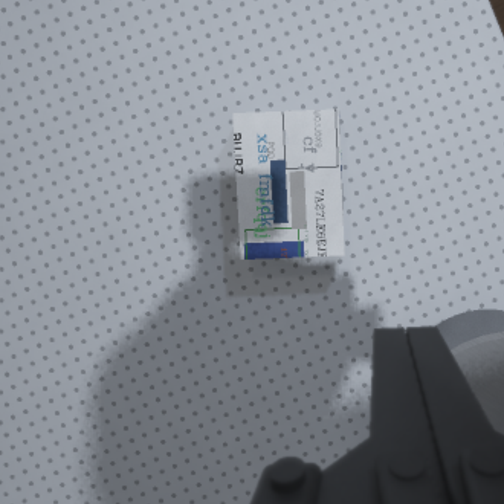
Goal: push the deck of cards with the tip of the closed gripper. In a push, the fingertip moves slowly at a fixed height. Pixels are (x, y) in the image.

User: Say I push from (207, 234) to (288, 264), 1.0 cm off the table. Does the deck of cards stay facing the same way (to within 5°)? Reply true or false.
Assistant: false

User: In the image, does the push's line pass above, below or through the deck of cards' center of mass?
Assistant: Below it

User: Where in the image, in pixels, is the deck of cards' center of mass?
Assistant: (291, 183)
